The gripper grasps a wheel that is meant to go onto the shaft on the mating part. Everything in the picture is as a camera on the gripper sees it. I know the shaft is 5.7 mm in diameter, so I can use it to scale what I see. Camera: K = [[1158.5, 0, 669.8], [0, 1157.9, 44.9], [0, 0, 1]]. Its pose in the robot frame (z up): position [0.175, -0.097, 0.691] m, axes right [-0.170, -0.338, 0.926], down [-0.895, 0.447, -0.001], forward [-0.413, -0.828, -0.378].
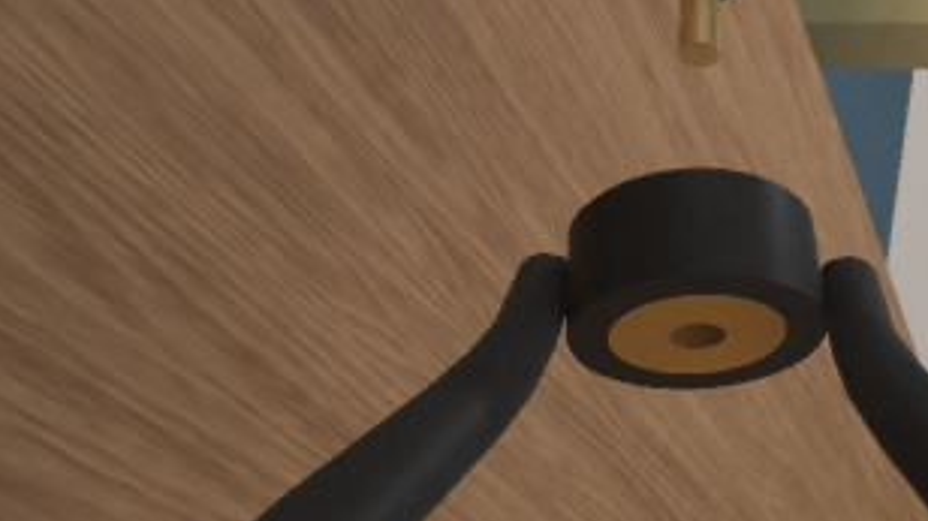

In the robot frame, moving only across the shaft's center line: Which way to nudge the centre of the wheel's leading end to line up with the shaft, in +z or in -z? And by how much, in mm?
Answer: +z, 1 mm
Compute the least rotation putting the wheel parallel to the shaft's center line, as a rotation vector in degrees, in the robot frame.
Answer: [-4, -3, 1]
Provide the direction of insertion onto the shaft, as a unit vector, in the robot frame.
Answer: [0.46, -0.86, -0.20]
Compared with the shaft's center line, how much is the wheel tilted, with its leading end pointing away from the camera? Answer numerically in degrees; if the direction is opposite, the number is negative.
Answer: 3
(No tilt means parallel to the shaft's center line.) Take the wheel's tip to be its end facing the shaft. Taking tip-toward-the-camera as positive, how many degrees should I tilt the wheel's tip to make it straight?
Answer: 3 degrees
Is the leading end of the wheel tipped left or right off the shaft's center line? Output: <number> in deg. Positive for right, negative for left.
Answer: -4
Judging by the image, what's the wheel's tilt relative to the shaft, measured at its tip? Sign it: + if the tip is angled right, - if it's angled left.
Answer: -4°
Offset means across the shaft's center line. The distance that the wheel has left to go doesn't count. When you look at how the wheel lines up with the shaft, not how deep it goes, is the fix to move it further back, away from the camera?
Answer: No
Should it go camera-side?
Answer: Yes.
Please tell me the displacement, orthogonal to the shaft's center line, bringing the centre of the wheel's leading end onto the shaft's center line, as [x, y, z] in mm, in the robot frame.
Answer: [1.2, 0.4, 1.0]
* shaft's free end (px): (699, 54)
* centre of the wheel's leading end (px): (690, 231)
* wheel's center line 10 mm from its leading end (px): (695, 306)
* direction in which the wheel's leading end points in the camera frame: [-0.04, -0.77, 0.63]
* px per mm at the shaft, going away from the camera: 4.4
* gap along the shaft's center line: 26 mm
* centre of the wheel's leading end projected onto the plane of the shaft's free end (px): (694, 61)
